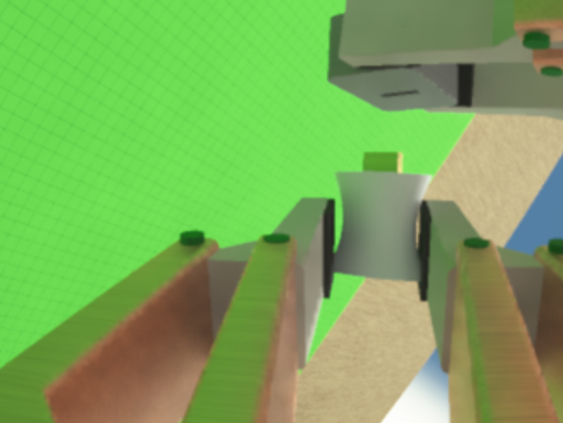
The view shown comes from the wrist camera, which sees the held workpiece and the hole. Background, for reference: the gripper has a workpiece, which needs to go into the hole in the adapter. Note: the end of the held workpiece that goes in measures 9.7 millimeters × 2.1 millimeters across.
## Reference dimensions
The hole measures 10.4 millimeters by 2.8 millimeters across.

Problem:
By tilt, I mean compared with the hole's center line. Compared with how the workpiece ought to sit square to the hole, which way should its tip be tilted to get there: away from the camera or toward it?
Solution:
Away from the camera
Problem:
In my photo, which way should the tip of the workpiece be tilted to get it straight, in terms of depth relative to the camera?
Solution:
Away from the camera
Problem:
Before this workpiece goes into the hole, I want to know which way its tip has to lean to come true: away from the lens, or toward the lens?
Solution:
Away from the lens
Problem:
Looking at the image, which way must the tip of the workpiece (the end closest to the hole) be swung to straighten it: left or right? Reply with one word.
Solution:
left
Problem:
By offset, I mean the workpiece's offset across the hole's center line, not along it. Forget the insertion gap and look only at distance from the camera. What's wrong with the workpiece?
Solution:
Too close to the camera.
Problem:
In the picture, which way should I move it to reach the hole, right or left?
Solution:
right
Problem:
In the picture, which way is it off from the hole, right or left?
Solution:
left
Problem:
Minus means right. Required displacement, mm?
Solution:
-4 mm
